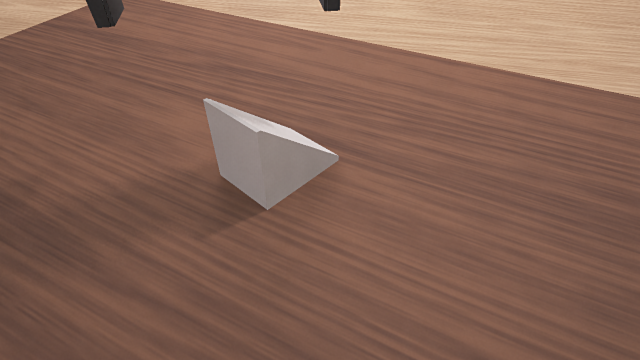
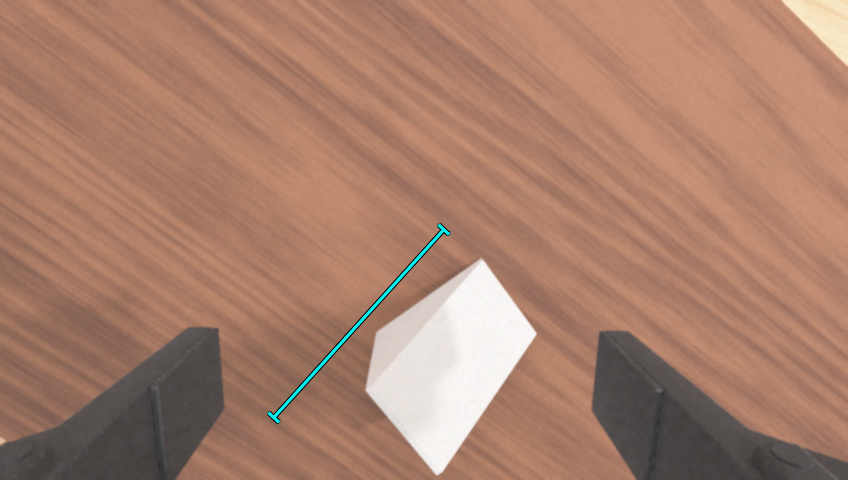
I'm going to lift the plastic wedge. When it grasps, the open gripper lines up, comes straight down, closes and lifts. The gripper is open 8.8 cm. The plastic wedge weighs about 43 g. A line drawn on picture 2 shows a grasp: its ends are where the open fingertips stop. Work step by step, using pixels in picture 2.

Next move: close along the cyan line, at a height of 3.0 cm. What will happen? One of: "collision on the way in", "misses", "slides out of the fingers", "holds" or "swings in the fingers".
Open fingertips: (273, 417) and (443, 229)
Way in: clear.
Between the pads: nothing. They close 0.3 cm to the side of it.
Answer: misses
